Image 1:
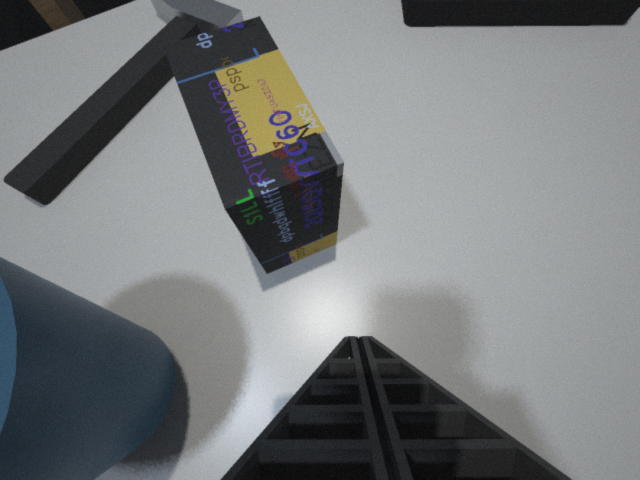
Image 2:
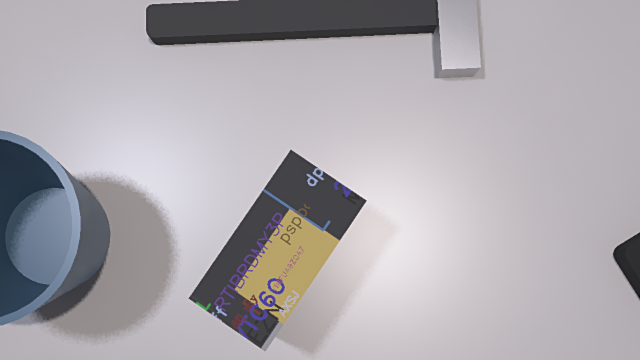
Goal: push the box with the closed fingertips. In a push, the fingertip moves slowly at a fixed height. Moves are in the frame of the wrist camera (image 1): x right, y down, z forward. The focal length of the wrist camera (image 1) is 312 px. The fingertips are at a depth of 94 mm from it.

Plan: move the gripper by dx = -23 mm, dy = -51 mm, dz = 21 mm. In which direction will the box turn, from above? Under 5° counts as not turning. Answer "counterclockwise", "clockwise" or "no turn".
no turn

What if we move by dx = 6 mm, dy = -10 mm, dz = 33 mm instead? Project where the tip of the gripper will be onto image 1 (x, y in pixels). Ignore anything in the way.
(362, 294)

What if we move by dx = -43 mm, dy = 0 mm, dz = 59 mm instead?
(256, 305)

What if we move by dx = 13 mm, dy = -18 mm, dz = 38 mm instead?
(378, 273)

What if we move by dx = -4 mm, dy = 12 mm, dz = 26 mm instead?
(340, 353)

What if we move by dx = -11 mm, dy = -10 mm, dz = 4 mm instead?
(321, 308)

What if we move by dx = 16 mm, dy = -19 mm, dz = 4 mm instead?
(408, 280)

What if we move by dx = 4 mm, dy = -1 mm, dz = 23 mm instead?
(360, 321)

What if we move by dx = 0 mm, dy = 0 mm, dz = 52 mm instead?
(344, 308)
